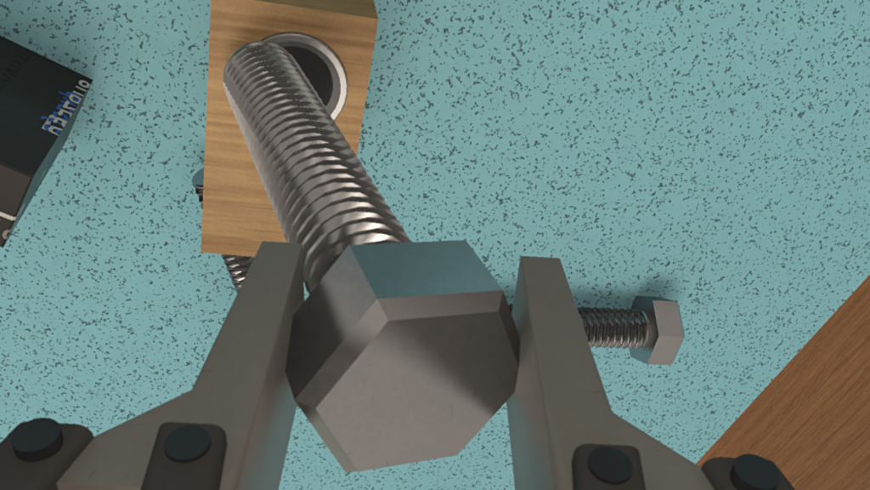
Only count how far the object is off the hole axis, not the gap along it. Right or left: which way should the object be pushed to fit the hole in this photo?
It should be pushed to the right.
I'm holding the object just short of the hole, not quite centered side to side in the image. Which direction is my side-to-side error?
Leftward.
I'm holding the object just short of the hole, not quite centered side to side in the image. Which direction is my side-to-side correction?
Rightward.
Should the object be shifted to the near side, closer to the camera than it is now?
No
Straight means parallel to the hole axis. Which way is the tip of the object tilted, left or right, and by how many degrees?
Left, 13 degrees
